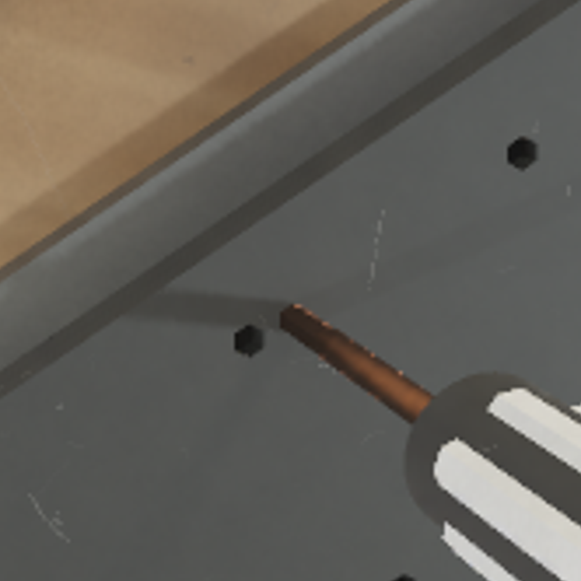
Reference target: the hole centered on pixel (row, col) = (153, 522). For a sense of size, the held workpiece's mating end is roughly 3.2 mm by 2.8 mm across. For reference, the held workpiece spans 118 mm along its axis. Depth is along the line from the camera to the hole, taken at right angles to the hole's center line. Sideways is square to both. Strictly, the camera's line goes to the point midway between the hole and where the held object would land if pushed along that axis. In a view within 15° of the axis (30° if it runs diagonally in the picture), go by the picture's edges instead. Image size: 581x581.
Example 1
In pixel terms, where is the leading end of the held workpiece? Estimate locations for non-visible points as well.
(293, 318)
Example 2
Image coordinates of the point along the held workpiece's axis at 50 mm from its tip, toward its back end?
(515, 475)
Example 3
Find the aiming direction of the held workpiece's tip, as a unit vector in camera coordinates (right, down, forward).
[-0.23, -0.33, 0.92]
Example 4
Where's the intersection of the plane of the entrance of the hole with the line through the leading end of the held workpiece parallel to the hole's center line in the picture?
(292, 317)
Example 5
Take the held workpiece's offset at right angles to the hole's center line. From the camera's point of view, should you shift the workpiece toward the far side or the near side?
The far side
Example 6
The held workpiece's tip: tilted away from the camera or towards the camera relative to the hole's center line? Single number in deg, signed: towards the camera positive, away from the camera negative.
3
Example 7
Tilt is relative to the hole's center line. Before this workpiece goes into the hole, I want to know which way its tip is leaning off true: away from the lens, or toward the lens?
Toward the lens
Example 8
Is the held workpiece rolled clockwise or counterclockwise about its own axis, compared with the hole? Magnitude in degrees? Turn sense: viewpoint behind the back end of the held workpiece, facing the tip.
Can't tell exactly from this view: somewhere between 2° clockwise and 26° counterclockwise. I'd look again from closer, or from another side.
